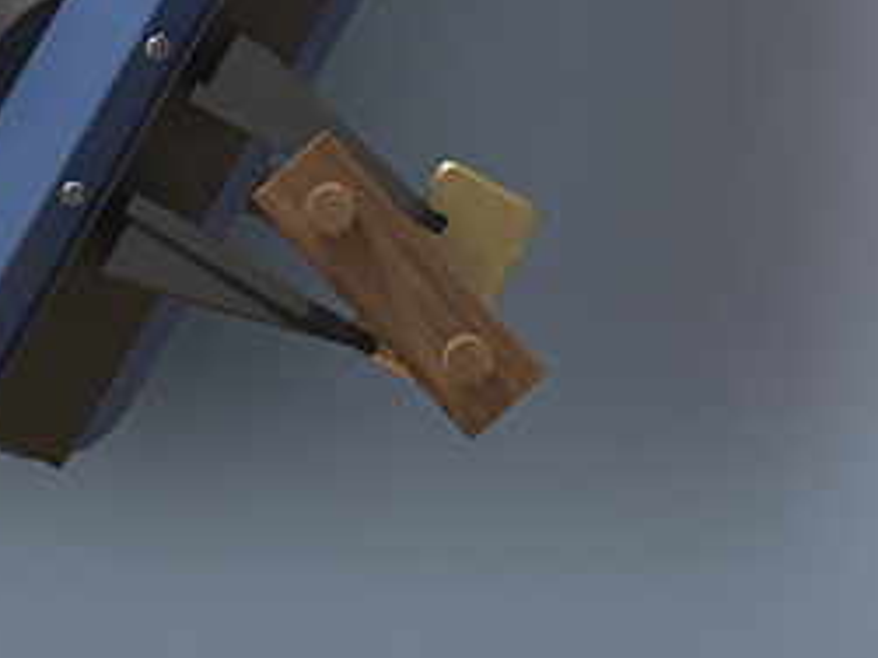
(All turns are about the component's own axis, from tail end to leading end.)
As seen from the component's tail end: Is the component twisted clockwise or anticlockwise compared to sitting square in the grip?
Anticlockwise

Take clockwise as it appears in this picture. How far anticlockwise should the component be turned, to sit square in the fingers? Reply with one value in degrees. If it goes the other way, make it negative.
18

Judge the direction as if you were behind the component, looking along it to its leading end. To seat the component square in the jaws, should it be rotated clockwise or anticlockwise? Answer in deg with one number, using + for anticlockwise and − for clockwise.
-18

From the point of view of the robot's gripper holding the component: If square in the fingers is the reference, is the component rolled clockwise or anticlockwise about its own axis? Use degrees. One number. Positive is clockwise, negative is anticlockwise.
-18
